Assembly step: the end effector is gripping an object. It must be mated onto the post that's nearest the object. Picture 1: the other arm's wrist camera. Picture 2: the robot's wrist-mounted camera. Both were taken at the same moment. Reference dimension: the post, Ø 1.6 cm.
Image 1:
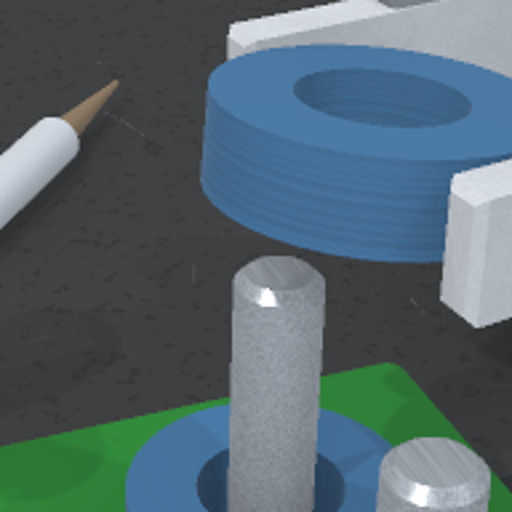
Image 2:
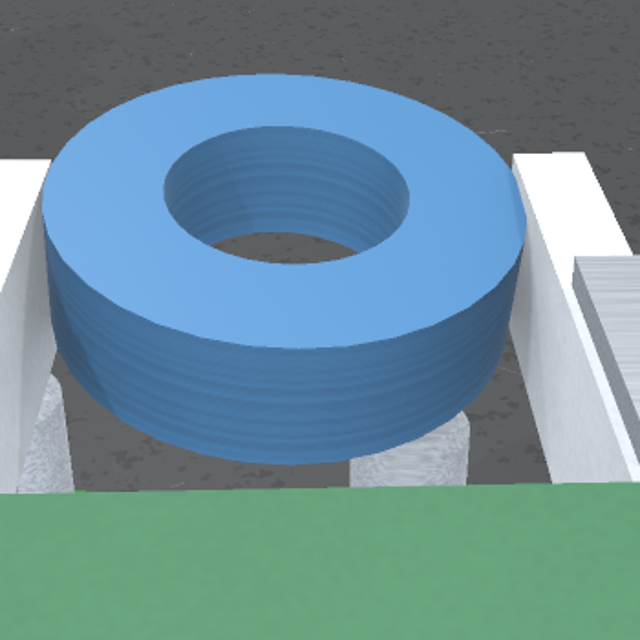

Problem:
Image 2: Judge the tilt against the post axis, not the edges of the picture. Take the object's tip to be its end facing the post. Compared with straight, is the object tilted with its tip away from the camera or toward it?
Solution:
It's tilted with its tip away from the camera.
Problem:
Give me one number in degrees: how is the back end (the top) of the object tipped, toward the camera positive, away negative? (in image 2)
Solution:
+6°
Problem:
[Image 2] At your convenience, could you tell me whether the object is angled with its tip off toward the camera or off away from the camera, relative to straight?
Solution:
Away
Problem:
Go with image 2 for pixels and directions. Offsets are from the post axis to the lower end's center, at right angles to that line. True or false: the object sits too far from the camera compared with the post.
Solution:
False
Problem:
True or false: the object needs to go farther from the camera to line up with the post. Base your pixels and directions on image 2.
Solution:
True
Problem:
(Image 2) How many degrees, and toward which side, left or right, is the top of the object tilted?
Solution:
4 degrees, right
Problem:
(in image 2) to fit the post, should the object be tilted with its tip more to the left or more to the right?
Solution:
right
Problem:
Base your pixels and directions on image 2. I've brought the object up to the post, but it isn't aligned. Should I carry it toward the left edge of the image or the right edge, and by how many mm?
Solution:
The right edge, 17 mm
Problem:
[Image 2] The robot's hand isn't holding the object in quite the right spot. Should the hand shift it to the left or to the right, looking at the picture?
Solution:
It should shift it to the right.
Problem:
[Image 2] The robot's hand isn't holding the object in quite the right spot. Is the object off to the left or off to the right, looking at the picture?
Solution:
It's off to the left.
